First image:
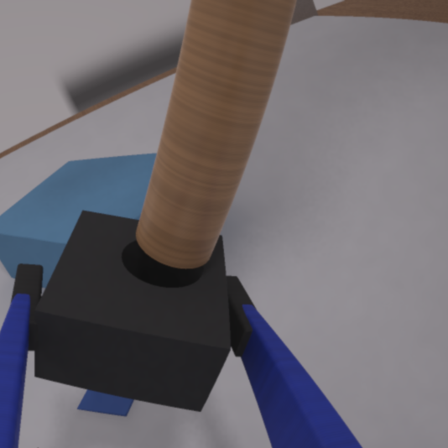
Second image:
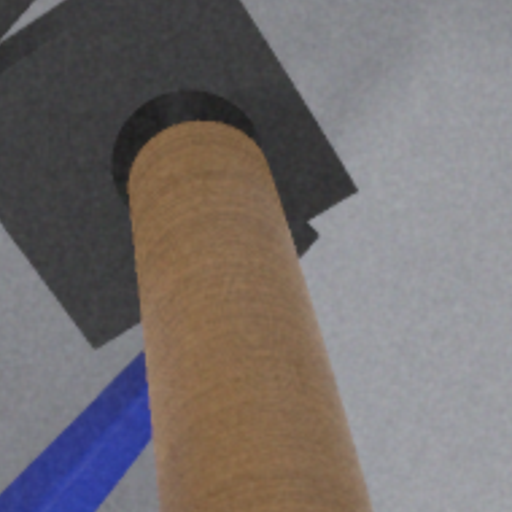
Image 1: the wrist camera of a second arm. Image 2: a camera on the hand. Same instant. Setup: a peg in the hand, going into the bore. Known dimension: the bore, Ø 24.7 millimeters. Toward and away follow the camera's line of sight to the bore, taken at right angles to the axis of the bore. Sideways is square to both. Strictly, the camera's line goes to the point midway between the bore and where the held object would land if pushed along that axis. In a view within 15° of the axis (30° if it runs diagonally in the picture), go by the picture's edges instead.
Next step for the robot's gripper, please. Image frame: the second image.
Tilt the peg's rear end 3° right and 6° to the near side, pivoting on its leading end. Shift the peg 1.9 mm to the near side. Then push it straight in.

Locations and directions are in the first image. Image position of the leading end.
(174, 241)

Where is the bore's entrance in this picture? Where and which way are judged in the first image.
(162, 260)

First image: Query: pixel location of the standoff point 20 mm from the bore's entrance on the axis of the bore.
(175, 200)

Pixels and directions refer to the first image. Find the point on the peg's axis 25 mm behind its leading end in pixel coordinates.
(199, 164)

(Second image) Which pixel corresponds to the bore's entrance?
(188, 164)

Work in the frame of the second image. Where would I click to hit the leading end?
(200, 186)

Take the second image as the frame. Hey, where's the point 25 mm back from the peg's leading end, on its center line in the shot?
(215, 261)

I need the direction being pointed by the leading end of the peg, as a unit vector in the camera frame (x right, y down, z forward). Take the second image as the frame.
[0.05, -0.60, 0.80]

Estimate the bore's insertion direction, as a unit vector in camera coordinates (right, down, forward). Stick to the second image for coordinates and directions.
[0.05, -0.51, 0.86]

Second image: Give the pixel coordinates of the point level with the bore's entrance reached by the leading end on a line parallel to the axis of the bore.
(195, 173)

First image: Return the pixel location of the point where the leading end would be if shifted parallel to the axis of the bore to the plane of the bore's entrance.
(169, 261)
